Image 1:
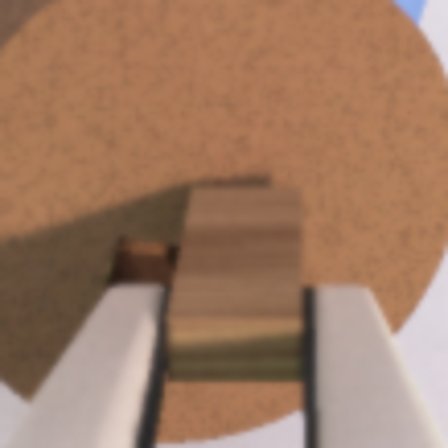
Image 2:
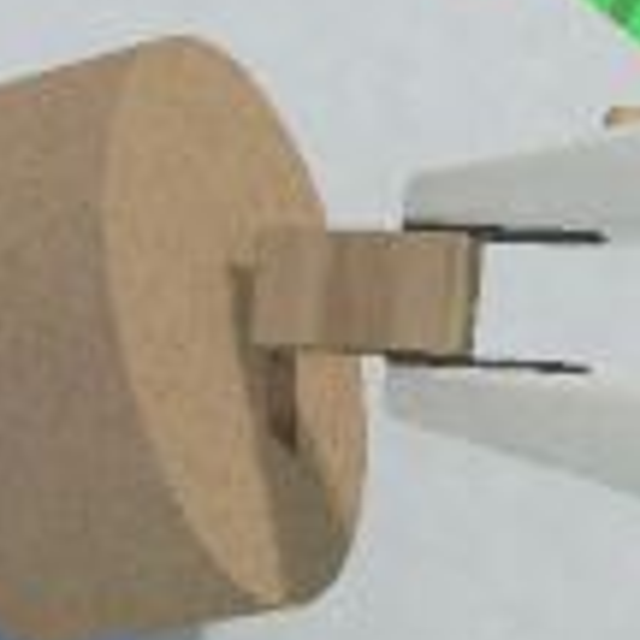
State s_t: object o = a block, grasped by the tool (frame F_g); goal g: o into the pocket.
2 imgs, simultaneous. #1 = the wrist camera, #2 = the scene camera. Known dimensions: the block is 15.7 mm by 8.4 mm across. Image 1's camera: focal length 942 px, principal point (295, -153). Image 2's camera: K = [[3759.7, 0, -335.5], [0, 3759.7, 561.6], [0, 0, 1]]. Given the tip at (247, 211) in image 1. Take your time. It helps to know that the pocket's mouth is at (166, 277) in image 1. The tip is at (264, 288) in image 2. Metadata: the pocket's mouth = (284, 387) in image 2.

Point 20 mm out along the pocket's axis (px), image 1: (185, 368)
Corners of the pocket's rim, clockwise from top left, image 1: (120, 240), (227, 255), (210, 312), (103, 298)
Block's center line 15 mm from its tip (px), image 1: (241, 277)
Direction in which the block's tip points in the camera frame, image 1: [0.00, -0.19, 0.98]
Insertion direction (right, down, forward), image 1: [-0.25, -0.15, 0.96]
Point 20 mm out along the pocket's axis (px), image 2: (421, 357)
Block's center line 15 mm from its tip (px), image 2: (369, 292)
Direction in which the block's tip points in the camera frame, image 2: [-0.84, -0.08, 0.53]
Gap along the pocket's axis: 3.4 mm
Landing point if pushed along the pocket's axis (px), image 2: (241, 293)
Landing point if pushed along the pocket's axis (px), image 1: (242, 199)
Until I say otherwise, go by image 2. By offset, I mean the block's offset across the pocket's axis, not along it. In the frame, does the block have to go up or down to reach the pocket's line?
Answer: It has to go down in the frame.
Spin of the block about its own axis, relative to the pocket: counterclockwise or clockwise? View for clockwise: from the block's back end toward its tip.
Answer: Counterclockwise
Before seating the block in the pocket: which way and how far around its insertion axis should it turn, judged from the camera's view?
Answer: clockwise 18°
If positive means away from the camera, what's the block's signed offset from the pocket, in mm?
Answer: -7.6 mm
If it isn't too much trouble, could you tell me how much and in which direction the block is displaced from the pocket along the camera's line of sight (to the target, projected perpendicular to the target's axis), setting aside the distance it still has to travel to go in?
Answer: 7.6 mm toward the camera
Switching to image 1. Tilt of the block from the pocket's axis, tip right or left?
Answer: Right
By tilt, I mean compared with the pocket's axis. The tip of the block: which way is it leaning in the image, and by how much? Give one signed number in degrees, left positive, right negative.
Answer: -15°
